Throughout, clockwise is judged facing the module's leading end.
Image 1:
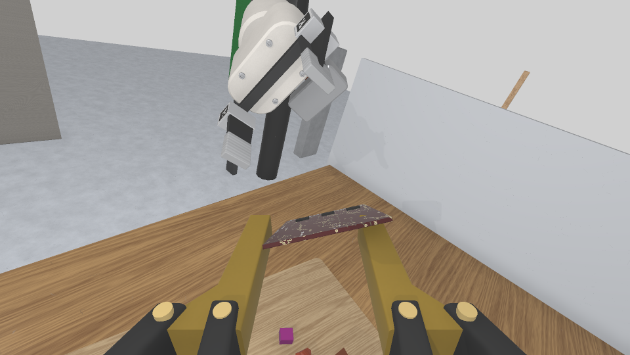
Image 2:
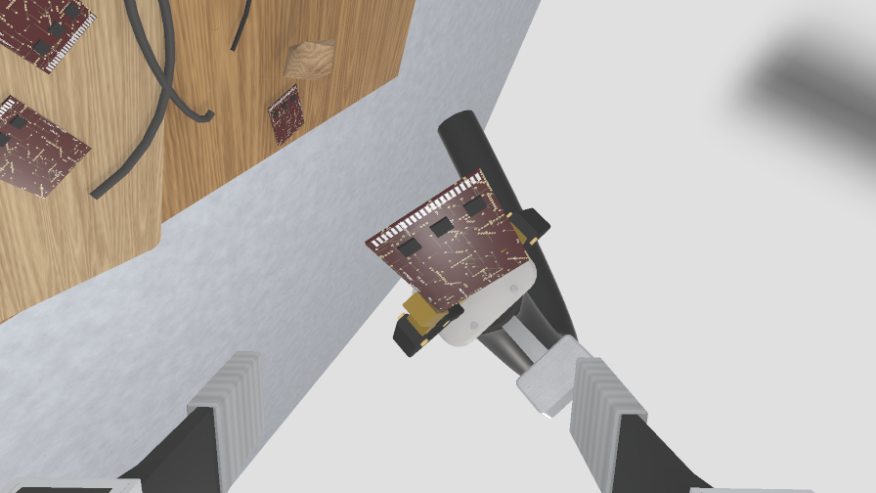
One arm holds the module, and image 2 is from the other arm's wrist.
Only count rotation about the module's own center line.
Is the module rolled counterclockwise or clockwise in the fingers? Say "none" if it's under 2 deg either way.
clockwise
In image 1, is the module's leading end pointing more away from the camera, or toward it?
away
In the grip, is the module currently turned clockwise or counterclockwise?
clockwise
